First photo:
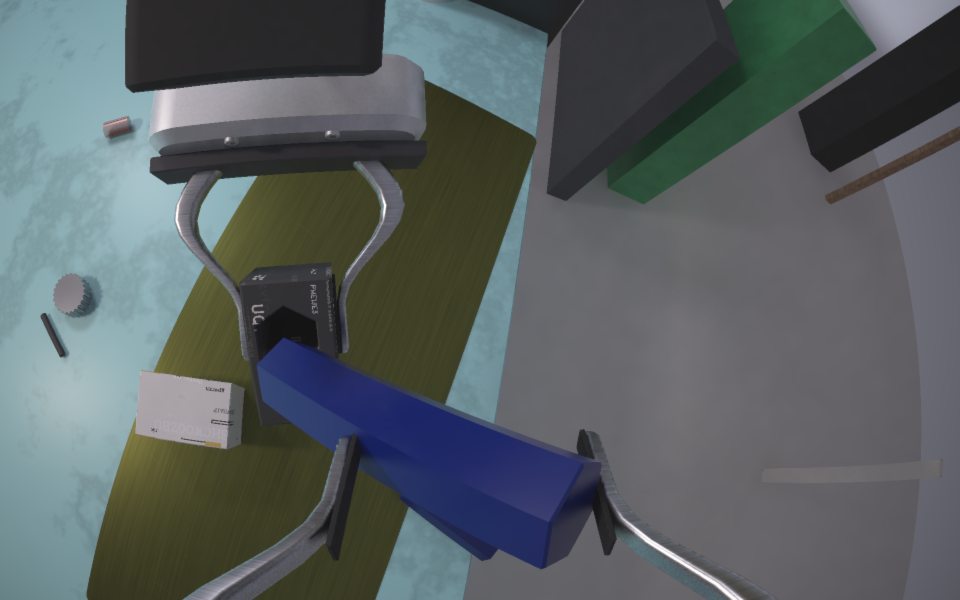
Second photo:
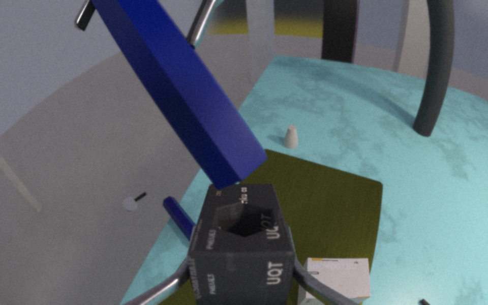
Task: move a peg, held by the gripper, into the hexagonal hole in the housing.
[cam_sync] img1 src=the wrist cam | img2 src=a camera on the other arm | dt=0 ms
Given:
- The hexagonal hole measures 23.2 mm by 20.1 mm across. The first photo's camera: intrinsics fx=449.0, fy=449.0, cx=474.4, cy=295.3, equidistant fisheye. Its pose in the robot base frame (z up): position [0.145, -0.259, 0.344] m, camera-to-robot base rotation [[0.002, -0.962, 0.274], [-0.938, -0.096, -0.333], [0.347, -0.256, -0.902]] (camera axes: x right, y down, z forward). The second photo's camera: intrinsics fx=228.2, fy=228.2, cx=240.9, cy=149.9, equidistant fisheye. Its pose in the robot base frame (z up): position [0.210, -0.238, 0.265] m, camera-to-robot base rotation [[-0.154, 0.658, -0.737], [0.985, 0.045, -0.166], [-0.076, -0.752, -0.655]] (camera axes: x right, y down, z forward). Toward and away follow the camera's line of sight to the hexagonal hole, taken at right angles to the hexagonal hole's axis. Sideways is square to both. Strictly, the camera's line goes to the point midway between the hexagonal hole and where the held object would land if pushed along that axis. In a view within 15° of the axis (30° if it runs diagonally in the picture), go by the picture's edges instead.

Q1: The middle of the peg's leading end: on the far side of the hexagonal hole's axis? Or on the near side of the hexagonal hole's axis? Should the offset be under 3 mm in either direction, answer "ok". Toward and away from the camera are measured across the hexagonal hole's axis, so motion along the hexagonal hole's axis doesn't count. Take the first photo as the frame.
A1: far side

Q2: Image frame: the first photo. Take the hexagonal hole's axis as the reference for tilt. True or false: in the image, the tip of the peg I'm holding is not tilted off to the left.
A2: False

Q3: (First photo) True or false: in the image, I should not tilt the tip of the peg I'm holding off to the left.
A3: True

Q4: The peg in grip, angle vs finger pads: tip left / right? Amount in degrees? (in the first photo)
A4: 51° left

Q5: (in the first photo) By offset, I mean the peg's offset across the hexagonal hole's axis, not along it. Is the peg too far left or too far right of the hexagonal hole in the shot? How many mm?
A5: Right, 2.3 mm

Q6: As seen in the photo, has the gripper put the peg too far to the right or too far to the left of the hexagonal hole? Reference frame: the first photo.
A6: It has put it too far to the right.
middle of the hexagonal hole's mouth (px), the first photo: (287, 341)
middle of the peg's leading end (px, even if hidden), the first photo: (287, 373)
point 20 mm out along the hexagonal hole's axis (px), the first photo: (281, 362)
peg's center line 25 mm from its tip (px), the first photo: (335, 401)
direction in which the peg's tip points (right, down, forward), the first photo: [-0.79, -0.16, 0.59]
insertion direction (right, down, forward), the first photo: [-0.31, -0.20, 0.93]
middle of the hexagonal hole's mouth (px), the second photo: (244, 216)
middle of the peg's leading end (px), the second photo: (242, 169)
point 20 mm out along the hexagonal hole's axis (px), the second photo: (244, 162)
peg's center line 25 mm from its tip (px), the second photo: (200, 109)
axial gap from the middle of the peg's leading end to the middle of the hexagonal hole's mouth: 15.7 mm
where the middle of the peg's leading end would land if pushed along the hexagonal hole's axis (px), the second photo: (242, 209)
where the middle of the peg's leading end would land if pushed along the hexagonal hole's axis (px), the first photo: (291, 355)

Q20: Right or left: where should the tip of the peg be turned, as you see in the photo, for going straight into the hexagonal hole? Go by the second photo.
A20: left
